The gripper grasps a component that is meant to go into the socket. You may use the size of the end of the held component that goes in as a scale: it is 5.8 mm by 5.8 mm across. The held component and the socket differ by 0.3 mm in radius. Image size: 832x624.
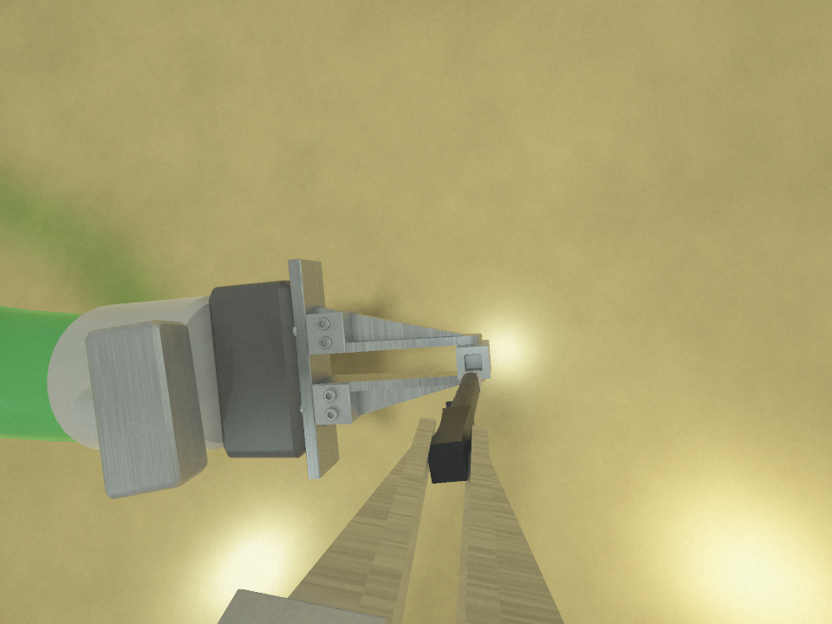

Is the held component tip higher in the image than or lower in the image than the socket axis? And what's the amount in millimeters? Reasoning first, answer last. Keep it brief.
Tip at (472, 378), socket at (472, 363)
Gap along the axis ≈ 8.8 mm
Pushed straight in, it lands at (474, 374)
Its miss has a component of 10.9 px toward the bottom of the picture
Scale that way ≈ 2.57 px/mm
Offset = 10.9 / 2.57 = 4.2 mm
Answer: lower, 4.2 mm
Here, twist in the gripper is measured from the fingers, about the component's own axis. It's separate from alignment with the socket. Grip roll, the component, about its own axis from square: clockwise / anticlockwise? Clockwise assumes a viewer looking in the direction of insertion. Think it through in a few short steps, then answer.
Across its tip, its midline runs from (465, 379) to (480, 377)
Square in the fingers, that would run from (465, 377) to (480, 379)
So it's rolled about 17° anticlockwise
Answer: anticlockwise
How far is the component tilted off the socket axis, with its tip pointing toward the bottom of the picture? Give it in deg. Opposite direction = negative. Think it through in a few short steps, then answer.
Tip at (472, 378)
50 mm back along its center line: (460, 420)
If it were straight, that would be at (462, 415)
The difference has a component of 4.4 px toward the bottom of the picture
At about 3.82 px/mm, that's 4.4 / 3.82 = 1.2 mm
Its back end leans asin(1.2 / 50) = 1° that way, so its tip points toward the top of the picture
Answer: -1
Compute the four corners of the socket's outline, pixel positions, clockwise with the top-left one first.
(463, 355), (480, 354), (482, 371), (465, 371)
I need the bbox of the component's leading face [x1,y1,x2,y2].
[463, 369, 482, 387]
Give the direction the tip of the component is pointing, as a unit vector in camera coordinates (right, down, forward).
[0.19, -0.07, 0.98]
